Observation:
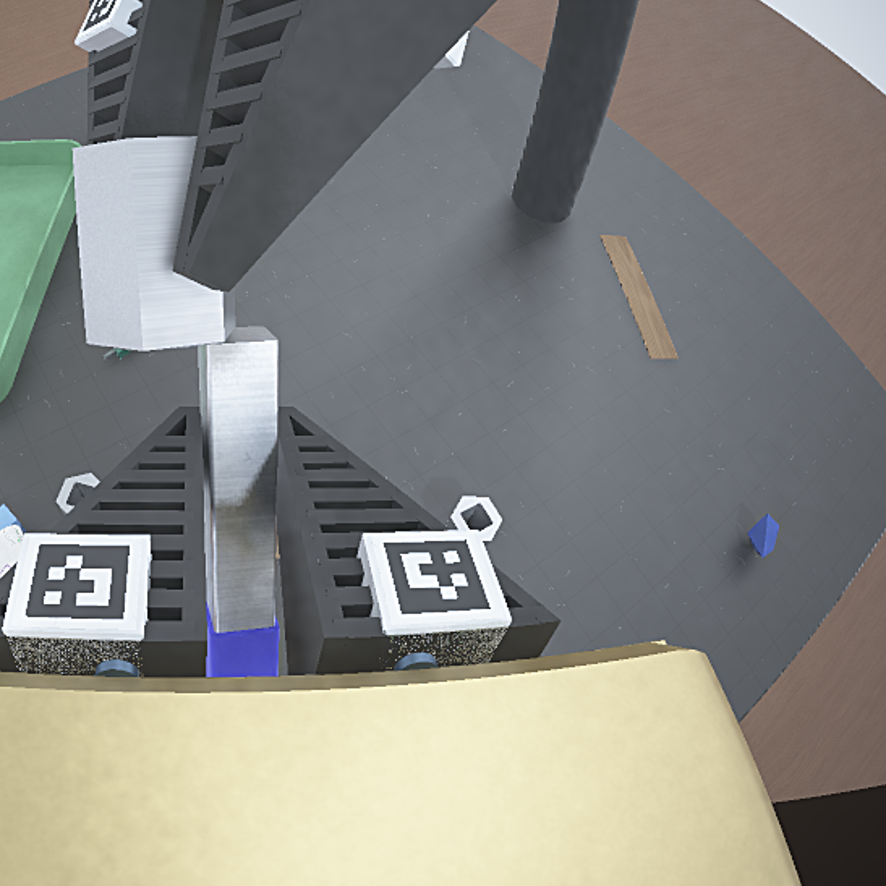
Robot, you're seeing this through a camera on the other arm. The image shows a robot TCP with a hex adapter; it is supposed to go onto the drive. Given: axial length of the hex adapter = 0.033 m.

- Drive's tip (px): x=236, y=334
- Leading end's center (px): x=163, y=335
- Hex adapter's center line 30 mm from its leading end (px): x=153, y=162
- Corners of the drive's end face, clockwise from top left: x=196, y=329, x=263, y=325, x=279, y=340, x=205, y=344
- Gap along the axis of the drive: 1.1 mm
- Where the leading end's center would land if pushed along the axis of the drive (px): x=163, y=341
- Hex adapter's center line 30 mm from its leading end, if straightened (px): x=155, y=161

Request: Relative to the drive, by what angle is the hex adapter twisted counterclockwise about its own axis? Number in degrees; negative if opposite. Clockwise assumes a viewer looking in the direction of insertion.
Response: 12

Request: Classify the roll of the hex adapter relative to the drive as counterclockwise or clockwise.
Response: Counterclockwise

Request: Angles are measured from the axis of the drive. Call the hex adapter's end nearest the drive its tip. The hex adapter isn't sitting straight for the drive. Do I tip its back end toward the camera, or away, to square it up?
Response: Toward

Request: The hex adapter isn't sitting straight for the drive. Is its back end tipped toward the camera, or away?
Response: Away

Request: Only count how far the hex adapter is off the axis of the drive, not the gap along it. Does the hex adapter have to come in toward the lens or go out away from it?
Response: out

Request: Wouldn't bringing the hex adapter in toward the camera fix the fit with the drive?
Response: No
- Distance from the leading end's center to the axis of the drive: 13.4 mm
